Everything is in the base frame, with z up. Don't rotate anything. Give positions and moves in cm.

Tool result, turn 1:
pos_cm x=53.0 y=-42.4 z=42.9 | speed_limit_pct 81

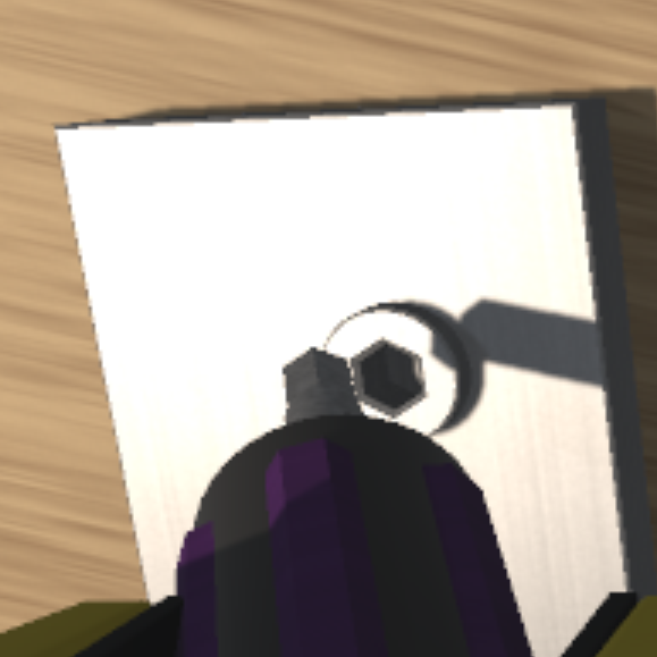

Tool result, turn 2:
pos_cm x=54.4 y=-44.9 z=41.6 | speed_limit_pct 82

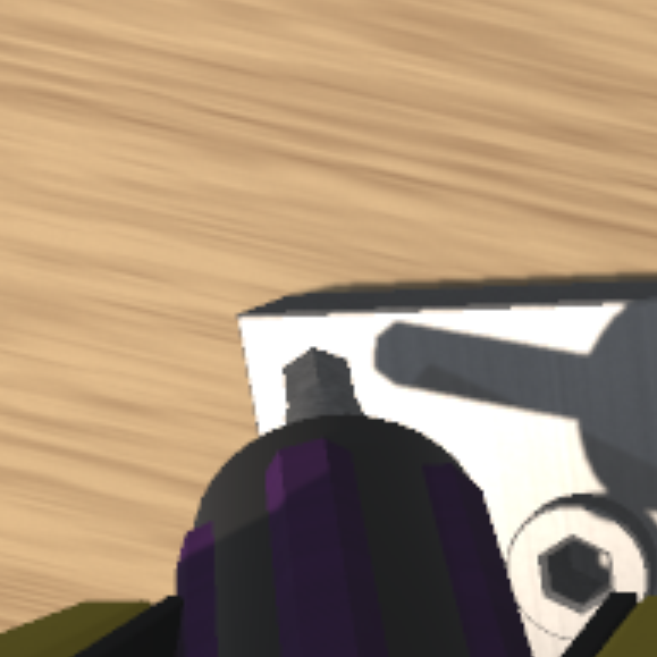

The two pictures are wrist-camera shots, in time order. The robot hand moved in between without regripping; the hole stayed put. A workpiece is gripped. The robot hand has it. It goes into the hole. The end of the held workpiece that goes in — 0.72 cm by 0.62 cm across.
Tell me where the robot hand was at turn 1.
x=53.0 y=-42.4 z=42.9

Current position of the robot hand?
x=54.4 y=-44.9 z=41.6
